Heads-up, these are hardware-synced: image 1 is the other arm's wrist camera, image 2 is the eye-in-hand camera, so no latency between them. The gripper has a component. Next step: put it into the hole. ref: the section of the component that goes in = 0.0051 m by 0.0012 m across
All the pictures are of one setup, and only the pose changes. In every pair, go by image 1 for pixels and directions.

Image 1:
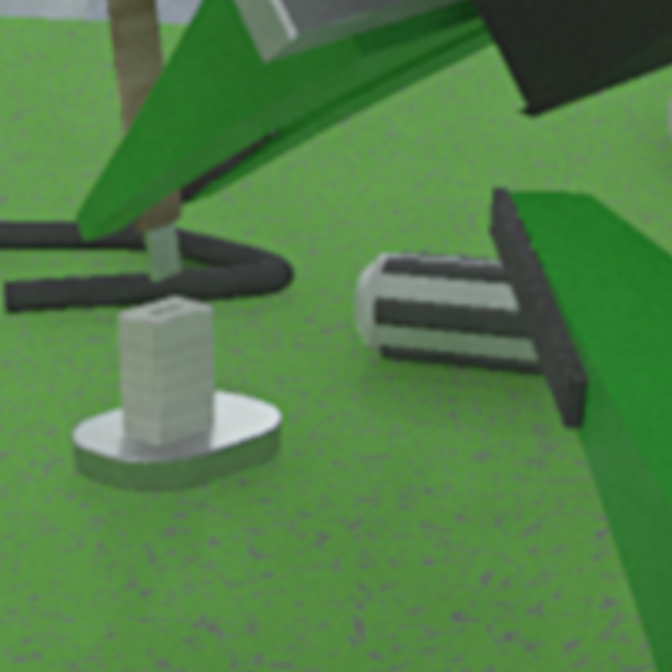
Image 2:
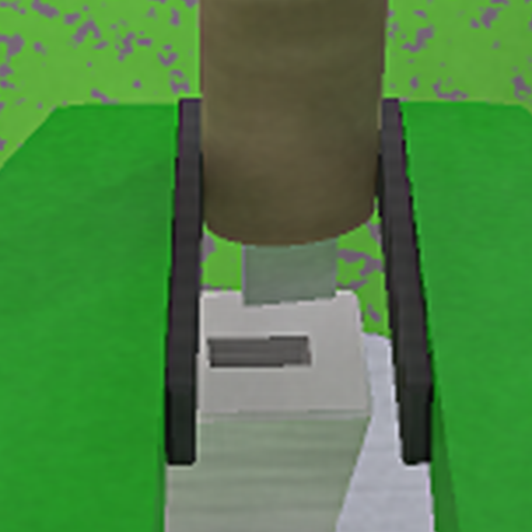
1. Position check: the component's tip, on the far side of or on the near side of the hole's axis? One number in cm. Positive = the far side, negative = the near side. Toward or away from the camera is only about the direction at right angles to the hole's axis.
0.13
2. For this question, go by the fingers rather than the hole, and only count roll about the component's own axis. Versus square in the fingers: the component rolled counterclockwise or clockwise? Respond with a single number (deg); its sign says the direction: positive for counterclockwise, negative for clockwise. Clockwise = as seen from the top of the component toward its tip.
6.5
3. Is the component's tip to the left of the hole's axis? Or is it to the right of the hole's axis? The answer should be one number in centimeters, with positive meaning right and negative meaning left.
0.02
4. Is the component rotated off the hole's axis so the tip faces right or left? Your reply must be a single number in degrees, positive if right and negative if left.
4.7
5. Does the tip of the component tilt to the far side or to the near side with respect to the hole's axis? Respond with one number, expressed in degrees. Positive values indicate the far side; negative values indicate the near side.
5.9

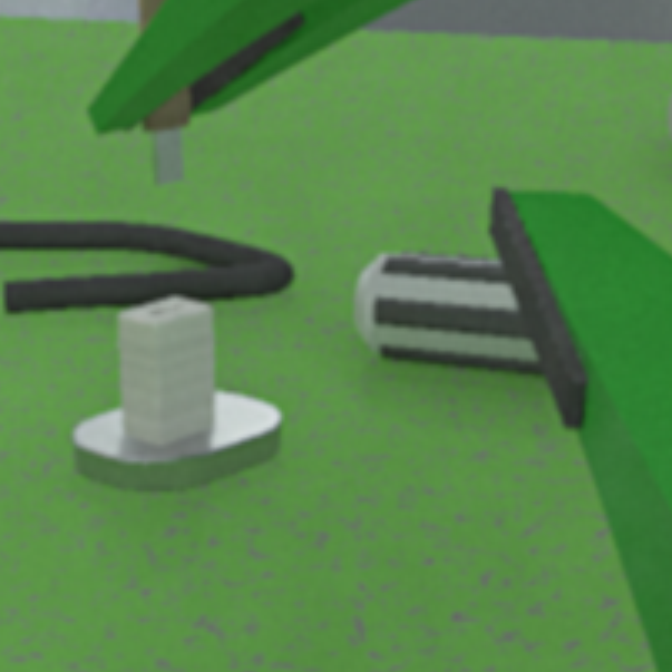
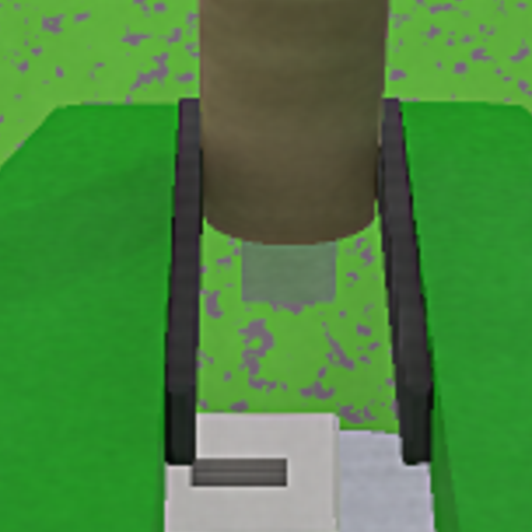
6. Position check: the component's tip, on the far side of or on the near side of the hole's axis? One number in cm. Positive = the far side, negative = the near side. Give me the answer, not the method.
0.29
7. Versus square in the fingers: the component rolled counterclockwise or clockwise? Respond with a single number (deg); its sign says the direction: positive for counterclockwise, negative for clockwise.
0.0
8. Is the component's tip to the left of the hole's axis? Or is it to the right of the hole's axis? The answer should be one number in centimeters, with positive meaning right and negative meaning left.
0.12
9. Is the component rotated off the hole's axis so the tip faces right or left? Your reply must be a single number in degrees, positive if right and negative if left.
0.0
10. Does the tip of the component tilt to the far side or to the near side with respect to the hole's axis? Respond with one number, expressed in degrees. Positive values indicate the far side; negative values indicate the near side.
0.0

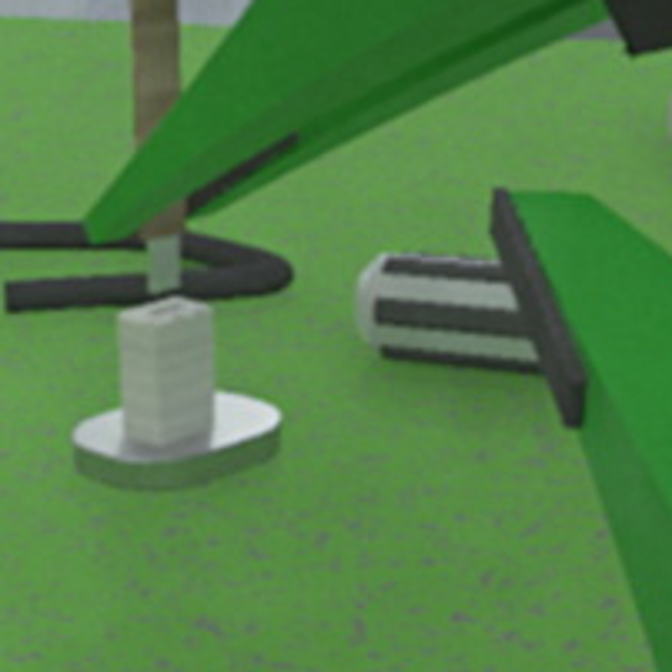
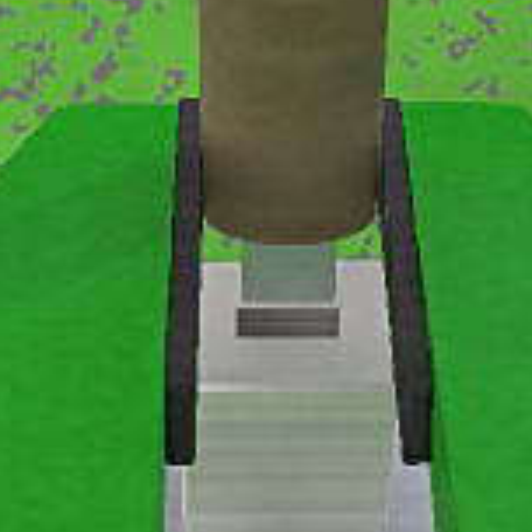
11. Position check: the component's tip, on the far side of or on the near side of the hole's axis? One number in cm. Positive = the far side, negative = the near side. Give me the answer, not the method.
0.00
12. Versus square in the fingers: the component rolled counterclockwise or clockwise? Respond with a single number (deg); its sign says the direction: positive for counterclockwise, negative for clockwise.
0.0
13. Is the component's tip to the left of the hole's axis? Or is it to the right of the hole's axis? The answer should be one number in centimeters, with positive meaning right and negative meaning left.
0.00
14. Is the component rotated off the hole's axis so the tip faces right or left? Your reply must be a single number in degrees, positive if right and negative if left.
0.0
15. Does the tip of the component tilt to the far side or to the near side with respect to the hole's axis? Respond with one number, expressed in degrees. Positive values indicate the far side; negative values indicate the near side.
0.0

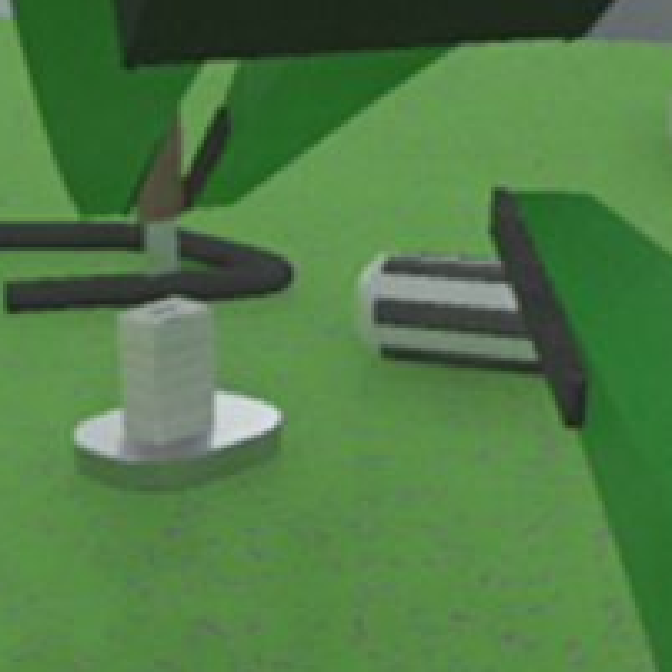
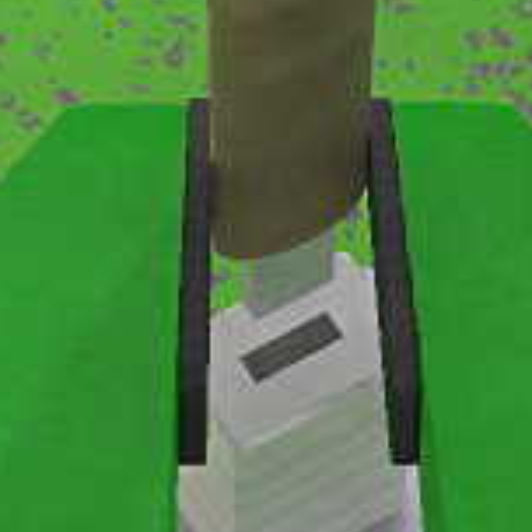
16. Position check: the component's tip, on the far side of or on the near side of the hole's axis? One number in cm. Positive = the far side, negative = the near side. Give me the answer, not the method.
0.01
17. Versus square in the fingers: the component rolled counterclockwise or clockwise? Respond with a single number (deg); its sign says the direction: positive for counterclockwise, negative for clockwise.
30.9
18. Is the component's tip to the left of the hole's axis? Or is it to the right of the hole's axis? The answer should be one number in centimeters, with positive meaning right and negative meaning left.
-0.03
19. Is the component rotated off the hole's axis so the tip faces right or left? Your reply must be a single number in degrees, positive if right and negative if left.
0.0
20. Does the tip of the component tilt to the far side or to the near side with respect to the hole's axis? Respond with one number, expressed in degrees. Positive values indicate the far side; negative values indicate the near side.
0.1
